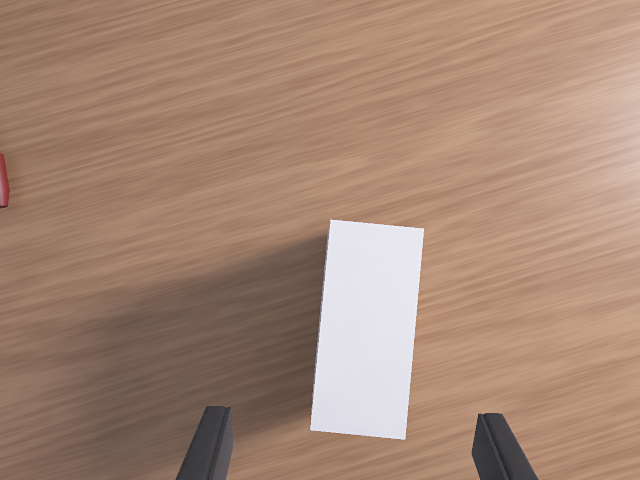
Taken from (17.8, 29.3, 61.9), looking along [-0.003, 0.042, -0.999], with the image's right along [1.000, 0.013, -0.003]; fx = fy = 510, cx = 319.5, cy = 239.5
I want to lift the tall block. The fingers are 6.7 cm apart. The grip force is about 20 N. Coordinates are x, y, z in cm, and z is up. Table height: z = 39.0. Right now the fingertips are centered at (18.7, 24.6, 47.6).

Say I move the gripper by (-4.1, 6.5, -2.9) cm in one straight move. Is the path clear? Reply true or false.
false
